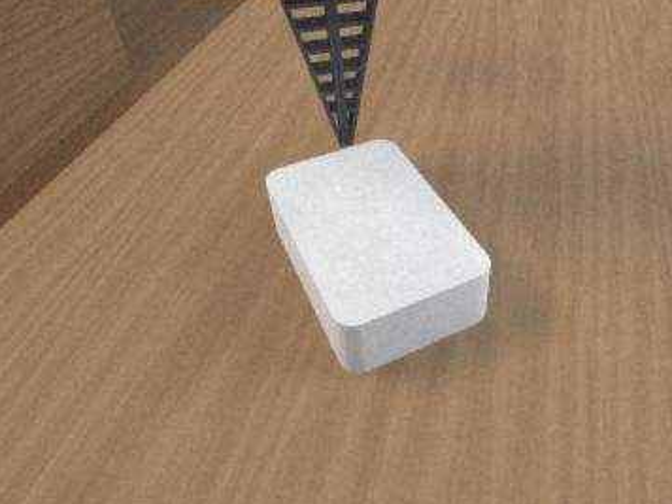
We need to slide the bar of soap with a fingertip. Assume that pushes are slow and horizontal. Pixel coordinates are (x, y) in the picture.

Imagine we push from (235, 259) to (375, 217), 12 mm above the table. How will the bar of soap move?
It slides, and turns clockwise by about 30° (seen from above).
